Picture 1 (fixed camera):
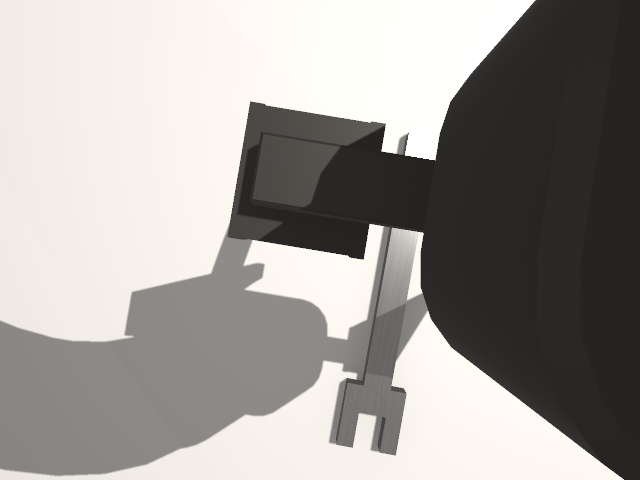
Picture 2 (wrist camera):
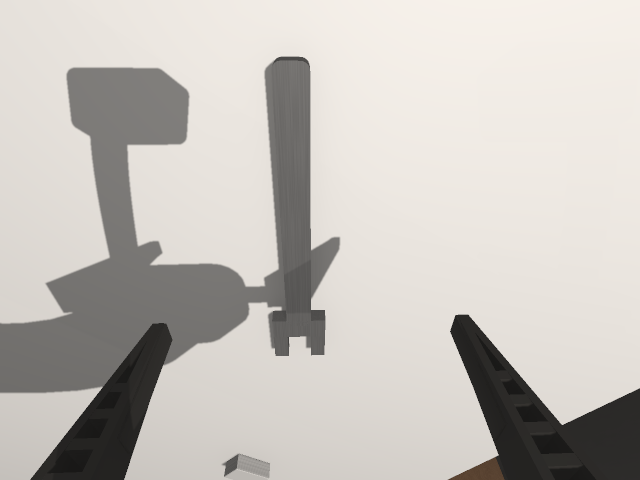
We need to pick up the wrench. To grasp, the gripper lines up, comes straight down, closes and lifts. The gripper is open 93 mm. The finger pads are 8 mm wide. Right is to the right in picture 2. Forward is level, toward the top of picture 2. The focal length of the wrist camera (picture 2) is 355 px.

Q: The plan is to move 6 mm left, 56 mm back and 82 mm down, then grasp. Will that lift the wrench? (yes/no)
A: yes

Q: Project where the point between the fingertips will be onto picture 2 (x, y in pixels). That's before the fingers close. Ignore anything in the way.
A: [301, 282]

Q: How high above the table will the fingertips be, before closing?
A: 5 mm
